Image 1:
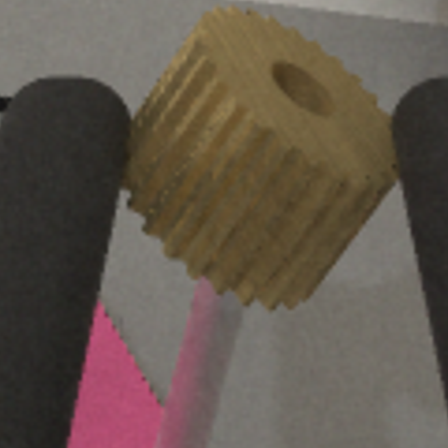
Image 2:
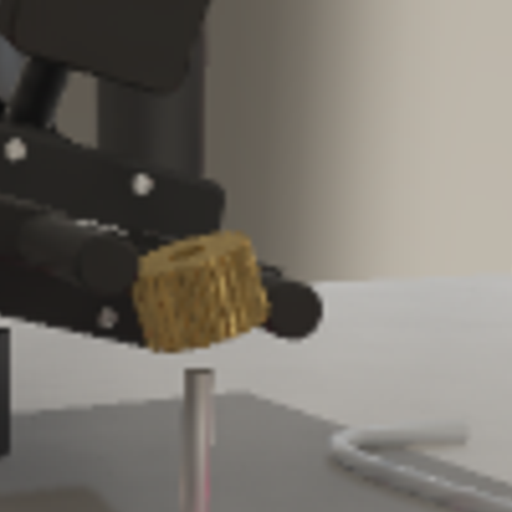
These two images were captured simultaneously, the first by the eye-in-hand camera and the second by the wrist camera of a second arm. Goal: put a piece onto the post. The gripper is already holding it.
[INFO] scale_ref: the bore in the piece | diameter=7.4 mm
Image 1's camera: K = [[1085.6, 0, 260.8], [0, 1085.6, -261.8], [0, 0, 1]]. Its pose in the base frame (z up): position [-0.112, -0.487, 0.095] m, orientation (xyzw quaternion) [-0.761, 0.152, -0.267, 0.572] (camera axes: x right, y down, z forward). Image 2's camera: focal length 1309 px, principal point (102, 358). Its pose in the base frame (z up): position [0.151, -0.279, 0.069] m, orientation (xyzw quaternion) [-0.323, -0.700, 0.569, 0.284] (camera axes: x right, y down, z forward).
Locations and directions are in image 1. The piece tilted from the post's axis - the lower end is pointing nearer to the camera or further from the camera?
Nearer

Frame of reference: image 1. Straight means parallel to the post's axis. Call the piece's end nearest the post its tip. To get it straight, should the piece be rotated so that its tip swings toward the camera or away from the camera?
Away from the camera
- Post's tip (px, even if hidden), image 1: (235, 243)
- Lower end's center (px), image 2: (208, 328)

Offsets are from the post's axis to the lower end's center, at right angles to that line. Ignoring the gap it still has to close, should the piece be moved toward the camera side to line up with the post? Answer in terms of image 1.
No

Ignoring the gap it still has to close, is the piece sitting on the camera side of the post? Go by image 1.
Yes
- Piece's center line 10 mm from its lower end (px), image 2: (193, 278)
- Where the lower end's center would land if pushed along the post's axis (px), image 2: (206, 365)

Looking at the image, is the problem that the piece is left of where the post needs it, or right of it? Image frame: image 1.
It's left of it.

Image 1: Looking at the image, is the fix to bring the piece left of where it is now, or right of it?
The fix is to bring it right.

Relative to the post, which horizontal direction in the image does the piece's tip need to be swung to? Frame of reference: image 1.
Right

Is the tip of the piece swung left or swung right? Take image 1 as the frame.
It's swung left.
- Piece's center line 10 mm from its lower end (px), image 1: (274, 128)
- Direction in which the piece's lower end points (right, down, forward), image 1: [-0.54, 0.82, 0.17]
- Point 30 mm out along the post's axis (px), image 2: (206, 207)
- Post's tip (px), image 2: (199, 370)
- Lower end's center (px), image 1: (218, 206)
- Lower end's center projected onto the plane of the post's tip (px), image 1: (202, 268)
